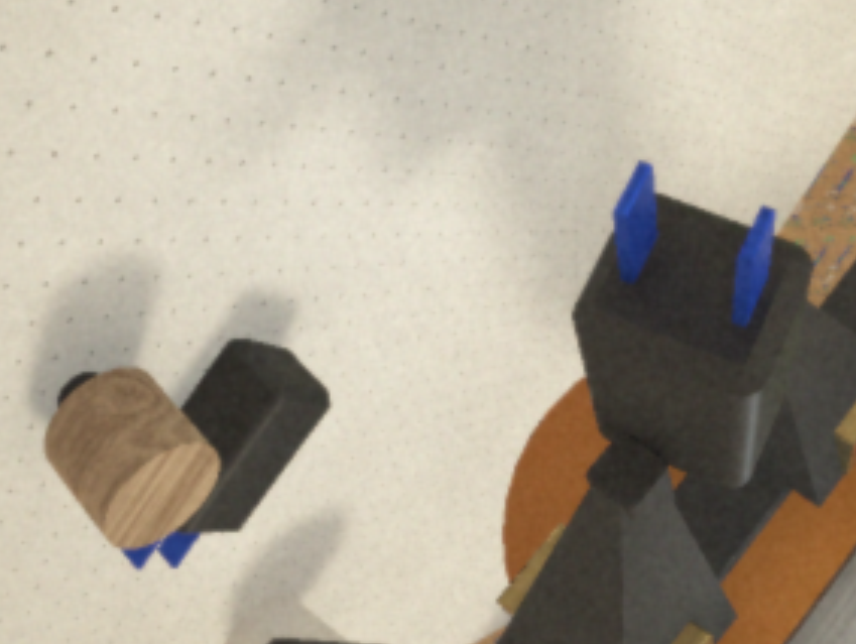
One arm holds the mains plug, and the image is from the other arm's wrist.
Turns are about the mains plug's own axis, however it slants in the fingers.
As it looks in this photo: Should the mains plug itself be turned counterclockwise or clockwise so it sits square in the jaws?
clockwise
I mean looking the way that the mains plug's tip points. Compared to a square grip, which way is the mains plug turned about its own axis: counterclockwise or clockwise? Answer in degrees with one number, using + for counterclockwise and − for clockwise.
-14.5
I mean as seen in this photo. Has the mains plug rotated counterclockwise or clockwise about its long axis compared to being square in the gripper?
counterclockwise
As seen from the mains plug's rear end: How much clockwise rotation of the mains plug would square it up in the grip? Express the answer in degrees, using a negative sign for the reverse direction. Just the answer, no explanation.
-14.5
